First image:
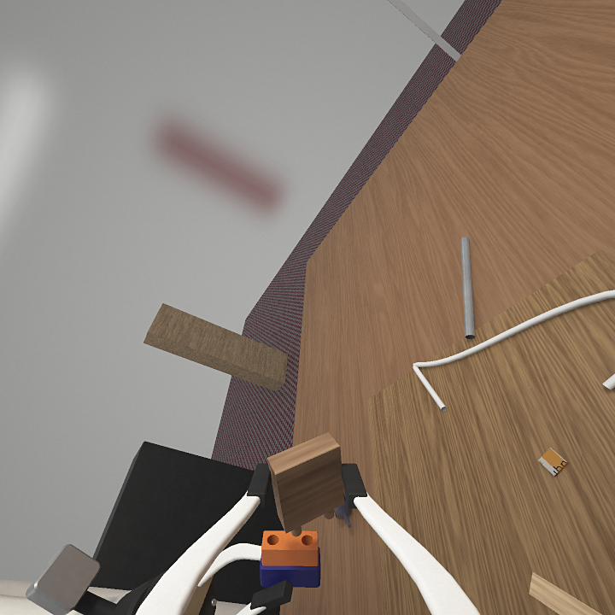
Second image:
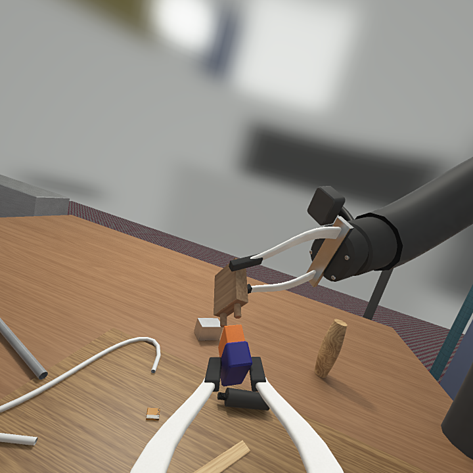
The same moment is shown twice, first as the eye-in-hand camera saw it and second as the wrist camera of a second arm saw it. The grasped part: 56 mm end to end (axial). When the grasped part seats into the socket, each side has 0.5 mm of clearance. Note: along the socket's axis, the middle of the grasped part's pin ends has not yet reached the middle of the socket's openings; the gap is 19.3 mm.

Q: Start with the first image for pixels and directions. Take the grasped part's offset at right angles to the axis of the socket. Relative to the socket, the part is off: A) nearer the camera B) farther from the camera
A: A
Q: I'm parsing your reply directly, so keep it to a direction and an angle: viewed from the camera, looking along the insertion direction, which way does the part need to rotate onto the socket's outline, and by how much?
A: clockwise 25°
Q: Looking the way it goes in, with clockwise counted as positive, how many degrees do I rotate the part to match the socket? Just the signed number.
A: +25
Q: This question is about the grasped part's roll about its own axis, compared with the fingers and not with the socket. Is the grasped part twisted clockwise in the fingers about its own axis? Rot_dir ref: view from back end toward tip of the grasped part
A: no
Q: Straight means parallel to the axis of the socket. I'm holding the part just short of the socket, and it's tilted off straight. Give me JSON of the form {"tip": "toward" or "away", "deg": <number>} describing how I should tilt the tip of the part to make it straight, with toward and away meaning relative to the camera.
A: {"tip": "toward", "deg": 9}
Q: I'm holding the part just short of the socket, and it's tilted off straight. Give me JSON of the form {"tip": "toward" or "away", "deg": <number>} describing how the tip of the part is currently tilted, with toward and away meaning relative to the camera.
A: {"tip": "away", "deg": 9}
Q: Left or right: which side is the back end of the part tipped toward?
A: Left
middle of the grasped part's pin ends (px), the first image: x=313, y=523
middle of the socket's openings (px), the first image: x=290, y=539
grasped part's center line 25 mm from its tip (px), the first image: x=309, y=493
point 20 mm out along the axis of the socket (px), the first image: x=289, y=513
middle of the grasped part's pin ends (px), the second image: x=230, y=322
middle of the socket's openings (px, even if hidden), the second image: x=229, y=336
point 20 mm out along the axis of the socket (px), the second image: x=225, y=313
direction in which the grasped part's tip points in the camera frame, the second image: [0.02, 0.75, -0.66]
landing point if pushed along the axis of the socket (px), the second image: x=234, y=343
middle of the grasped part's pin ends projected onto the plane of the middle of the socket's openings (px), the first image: x=313, y=549
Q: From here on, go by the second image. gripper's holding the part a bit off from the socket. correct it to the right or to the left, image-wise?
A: to the left
